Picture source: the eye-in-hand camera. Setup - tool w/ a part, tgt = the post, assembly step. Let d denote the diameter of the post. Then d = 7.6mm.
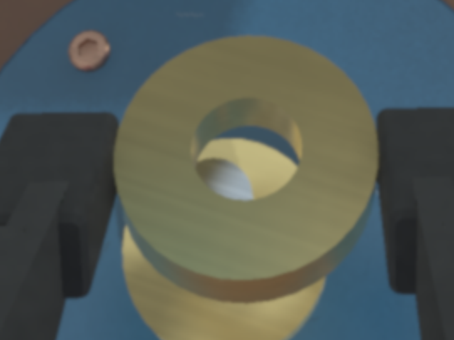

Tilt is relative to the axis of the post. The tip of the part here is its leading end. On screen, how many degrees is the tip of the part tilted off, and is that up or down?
15°, down

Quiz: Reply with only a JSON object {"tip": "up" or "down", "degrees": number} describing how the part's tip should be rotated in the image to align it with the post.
{"tip": "up", "degrees": 15}

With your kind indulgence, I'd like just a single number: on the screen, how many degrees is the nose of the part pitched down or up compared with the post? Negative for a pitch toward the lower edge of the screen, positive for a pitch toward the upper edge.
-15°

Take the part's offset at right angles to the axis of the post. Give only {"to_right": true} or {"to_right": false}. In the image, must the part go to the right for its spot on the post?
{"to_right": false}

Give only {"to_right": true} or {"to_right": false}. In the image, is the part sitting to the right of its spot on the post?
{"to_right": true}
